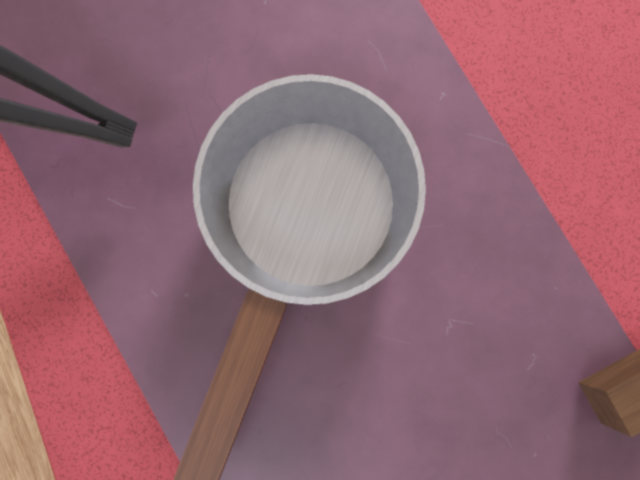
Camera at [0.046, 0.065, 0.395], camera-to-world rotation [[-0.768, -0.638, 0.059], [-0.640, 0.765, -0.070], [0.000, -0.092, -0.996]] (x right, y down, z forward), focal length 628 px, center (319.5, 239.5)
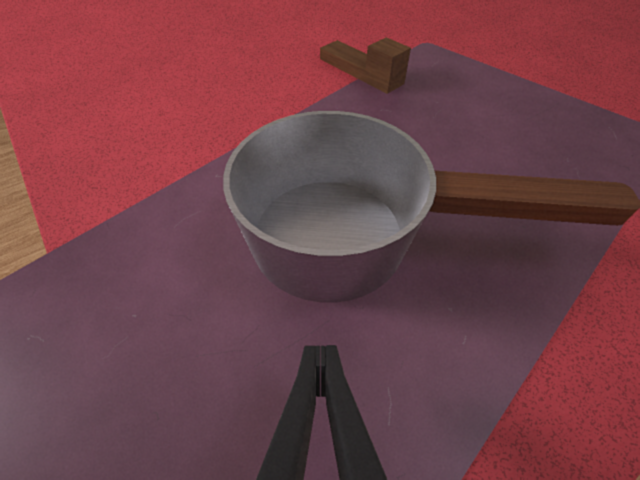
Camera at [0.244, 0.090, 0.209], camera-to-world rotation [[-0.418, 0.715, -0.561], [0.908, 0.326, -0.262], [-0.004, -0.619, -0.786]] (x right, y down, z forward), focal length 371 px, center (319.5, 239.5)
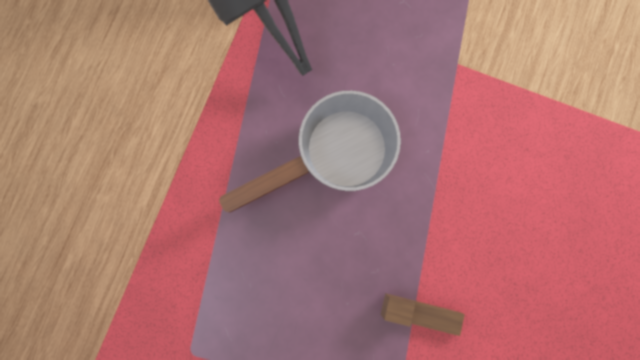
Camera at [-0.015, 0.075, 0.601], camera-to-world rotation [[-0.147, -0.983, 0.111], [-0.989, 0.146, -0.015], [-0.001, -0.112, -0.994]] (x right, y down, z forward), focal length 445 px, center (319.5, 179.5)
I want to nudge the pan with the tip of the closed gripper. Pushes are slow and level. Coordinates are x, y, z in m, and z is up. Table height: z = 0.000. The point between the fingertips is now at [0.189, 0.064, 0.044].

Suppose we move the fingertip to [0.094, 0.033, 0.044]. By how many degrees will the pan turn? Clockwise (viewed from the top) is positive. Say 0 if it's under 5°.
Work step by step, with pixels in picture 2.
The push goes from [320, 360] to [338, 201].
In picture 2, it goes mostly up.
The center of mass is at [340, 213]. Projected to the push's height, it's at [341, 192].
The push's line passes through the center of mass.
Pushing up, through the center of mass, slides it with almost no turn.
Answer: 0

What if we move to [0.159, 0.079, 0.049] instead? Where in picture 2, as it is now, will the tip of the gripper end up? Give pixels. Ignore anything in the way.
[375, 312]

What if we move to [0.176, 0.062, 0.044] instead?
[328, 333]

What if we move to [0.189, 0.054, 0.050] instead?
[301, 346]

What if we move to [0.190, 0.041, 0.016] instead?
[280, 361]
